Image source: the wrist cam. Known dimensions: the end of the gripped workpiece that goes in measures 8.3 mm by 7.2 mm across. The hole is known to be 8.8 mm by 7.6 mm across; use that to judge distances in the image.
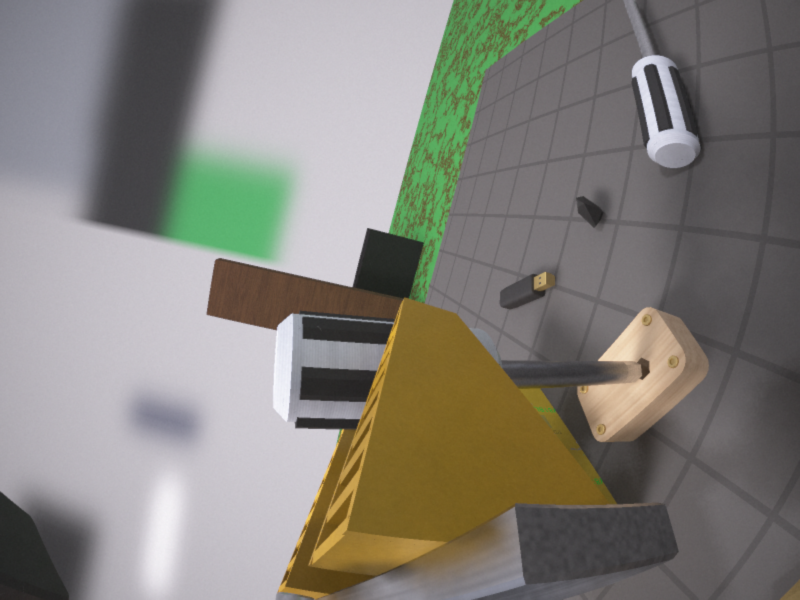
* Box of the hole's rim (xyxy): [634, 357, 649, 379]
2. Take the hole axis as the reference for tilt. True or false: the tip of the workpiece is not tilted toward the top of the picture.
False
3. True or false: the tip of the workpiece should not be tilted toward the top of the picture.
True
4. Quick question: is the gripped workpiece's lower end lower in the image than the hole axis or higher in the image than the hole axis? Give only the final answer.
Lower
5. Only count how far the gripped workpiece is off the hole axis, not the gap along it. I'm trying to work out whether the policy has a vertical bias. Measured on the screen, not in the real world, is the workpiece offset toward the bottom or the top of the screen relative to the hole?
Bottom
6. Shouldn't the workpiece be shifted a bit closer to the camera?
Yes
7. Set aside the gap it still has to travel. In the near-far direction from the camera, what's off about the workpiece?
It's too far from the camera.
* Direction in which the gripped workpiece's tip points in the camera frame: [0.94, 0.09, 0.32]
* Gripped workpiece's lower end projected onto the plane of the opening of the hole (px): x=638, y=372
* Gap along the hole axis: 2.3 mm
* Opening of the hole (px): x=641, y=368
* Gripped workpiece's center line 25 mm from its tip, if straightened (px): x=591, y=364
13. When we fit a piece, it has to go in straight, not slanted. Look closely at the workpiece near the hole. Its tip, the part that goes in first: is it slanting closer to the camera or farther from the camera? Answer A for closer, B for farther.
B
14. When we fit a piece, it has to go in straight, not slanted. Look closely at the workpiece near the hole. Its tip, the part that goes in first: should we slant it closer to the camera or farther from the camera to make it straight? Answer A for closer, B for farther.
A
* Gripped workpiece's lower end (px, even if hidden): x=634, y=371
